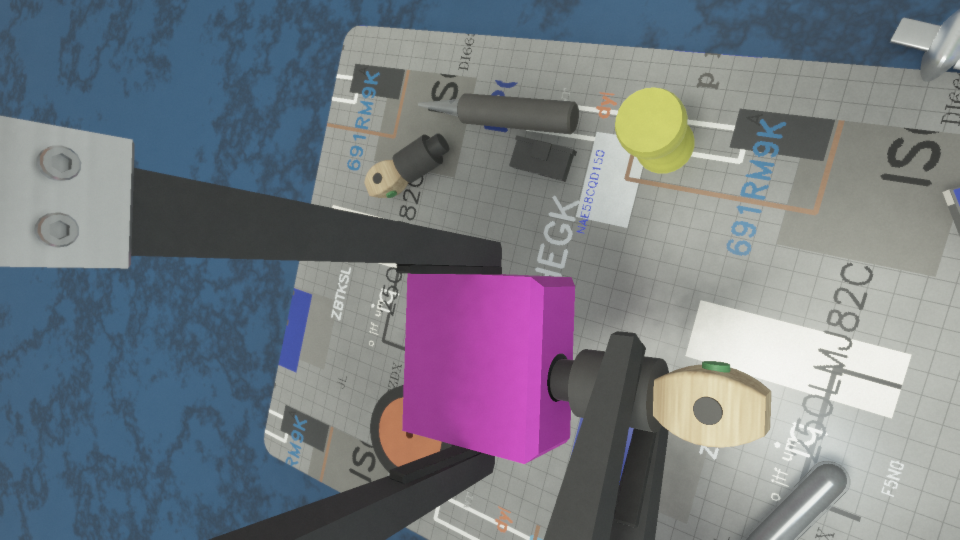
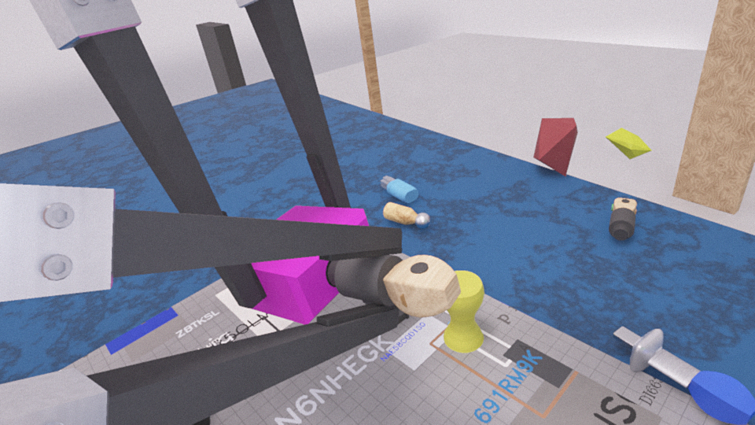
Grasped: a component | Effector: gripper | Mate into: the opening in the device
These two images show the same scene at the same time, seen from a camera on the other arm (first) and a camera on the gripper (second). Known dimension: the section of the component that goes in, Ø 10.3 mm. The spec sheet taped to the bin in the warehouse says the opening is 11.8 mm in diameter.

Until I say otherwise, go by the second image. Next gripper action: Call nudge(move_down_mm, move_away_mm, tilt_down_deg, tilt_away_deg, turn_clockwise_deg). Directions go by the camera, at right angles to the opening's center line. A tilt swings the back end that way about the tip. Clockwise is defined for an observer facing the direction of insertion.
nudge(-0.2, 0.3, 0, 0, 0)
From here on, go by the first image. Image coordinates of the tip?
(559, 378)
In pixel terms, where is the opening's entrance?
(558, 377)
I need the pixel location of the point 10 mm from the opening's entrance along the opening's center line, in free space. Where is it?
(595, 383)
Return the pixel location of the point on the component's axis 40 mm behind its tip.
(728, 406)
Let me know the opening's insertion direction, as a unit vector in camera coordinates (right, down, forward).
[-0.81, -0.03, 0.58]
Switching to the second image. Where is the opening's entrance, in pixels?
(337, 270)
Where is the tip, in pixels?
(337, 271)
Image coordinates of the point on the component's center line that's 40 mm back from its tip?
(431, 287)
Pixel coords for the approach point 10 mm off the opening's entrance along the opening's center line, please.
(358, 274)
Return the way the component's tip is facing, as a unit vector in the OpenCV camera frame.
[-0.79, -0.04, 0.62]
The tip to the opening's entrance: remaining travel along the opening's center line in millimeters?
0.1 mm
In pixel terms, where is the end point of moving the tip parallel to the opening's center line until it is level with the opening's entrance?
(336, 271)
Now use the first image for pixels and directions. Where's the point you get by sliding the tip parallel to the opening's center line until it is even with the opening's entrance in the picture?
(558, 378)
